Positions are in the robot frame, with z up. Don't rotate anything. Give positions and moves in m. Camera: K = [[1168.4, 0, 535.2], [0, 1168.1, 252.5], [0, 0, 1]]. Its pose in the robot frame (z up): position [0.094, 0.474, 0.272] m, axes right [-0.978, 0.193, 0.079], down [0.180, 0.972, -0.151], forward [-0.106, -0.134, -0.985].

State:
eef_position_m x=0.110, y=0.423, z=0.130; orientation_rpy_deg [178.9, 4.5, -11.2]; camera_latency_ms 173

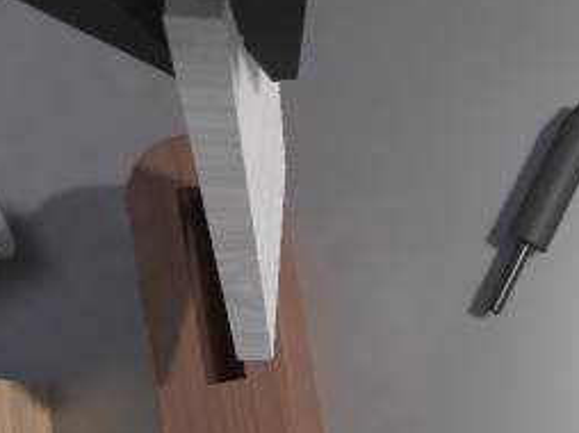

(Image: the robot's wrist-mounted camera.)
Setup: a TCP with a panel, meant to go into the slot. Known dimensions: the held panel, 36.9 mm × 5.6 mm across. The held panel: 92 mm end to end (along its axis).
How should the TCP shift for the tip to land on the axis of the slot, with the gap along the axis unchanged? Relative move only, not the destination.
x=0.014, y=-0.002, z=0.000
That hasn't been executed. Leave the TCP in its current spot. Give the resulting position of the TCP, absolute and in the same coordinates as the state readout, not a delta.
x=0.110, y=0.423, z=0.130
